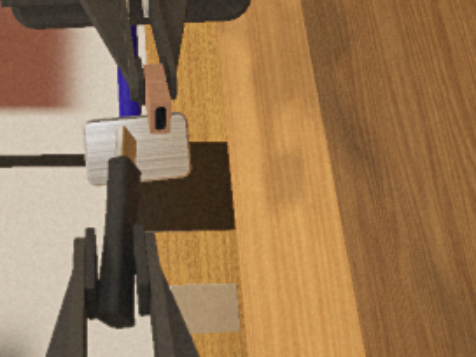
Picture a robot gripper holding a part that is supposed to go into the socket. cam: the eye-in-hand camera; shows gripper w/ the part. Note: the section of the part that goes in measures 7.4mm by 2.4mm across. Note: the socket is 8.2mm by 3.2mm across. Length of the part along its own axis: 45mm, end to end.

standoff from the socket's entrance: 18.1 mm
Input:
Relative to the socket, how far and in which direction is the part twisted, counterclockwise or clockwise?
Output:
It's twisted 27° counterclockwise.
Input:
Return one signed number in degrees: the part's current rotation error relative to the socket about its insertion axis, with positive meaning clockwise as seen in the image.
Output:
-27
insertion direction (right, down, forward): [-0.07, -0.59, 0.80]
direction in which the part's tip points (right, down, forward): [0.05, -0.78, 0.63]
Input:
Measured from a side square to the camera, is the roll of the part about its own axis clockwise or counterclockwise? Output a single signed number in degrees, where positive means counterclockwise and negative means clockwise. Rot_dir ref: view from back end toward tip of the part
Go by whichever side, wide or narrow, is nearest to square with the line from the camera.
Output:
30
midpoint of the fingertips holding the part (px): [114, 242]
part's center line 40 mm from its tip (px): [116, 292]
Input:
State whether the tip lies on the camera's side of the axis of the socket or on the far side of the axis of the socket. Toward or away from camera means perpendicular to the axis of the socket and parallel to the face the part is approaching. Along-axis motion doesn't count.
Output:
camera's side
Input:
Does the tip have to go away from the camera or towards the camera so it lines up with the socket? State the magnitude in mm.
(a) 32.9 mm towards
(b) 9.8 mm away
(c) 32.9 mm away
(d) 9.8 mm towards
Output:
b
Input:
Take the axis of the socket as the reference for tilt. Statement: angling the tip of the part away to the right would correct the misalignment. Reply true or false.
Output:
false
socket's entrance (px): [160, 118]
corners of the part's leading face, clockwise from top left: [115, 127], [124, 125], [137, 141], [129, 144]
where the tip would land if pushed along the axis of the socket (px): [123, 95]
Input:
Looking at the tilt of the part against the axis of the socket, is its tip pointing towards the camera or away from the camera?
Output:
towards
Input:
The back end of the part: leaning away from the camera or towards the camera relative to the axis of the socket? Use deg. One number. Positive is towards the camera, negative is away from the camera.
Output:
-14
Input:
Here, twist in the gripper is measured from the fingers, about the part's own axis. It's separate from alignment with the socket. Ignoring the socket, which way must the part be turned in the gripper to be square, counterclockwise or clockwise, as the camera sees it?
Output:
It must be turned clockwise in the gripper.
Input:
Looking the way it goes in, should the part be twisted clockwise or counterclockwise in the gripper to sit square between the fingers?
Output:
It should be twisted clockwise in the gripper.
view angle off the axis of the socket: 36°
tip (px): [127, 134]
